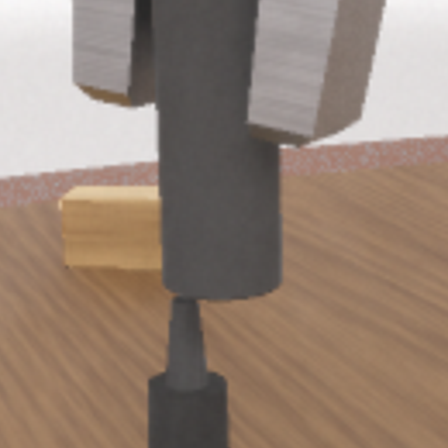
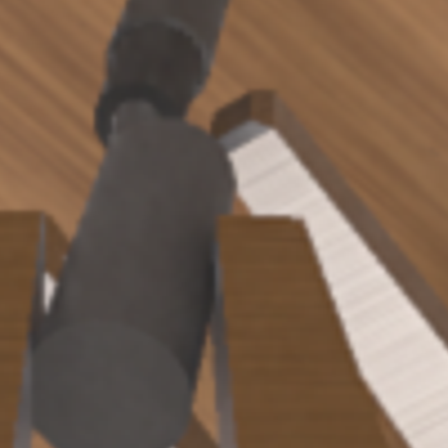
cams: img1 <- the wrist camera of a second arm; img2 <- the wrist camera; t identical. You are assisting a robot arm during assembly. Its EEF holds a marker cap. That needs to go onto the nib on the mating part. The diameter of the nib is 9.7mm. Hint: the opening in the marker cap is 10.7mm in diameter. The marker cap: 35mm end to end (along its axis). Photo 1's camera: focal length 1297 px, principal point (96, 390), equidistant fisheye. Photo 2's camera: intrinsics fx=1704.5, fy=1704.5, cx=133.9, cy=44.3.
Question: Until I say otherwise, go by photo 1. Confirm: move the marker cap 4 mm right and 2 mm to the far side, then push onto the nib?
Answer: Not yet. That move goes the wrong way. Move the marker cap 4 mm left and 2 mm to the far side. Then guide it straight on.
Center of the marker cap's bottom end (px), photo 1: (222, 283)
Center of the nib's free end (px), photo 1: (184, 299)
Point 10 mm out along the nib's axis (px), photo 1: (181, 208)
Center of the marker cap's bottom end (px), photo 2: (168, 179)
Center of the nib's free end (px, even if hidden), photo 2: (122, 165)
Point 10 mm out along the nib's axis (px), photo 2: (104, 215)
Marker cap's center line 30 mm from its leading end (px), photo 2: (117, 356)
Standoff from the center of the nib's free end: 2 mm
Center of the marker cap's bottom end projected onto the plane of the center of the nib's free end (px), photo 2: (171, 168)
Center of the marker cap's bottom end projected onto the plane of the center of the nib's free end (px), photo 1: (222, 304)

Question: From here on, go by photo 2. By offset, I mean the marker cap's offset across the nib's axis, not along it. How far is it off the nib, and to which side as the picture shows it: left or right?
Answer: 4 mm to the right

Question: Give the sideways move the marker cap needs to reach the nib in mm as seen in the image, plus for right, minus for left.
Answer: -4 mm

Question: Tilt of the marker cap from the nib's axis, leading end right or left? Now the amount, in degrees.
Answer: 0.0°
